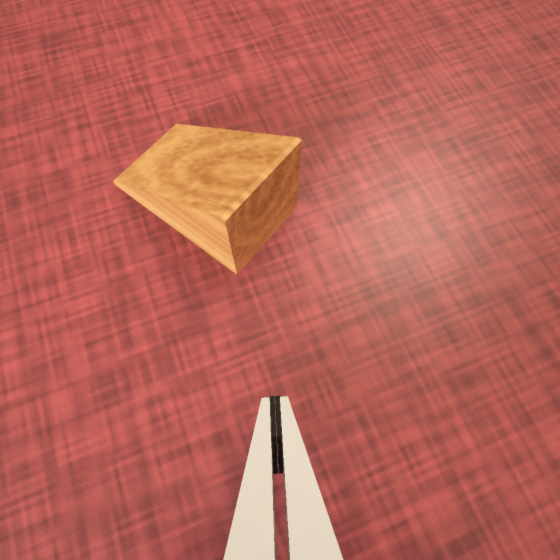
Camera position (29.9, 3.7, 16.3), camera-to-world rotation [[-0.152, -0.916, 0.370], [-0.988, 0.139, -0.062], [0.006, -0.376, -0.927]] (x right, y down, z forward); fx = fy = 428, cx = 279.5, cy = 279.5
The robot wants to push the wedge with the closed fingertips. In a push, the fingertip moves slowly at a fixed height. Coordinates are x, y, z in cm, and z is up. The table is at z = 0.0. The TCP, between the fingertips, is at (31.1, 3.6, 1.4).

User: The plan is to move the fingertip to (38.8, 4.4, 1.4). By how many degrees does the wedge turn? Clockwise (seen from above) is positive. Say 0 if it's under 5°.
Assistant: 0
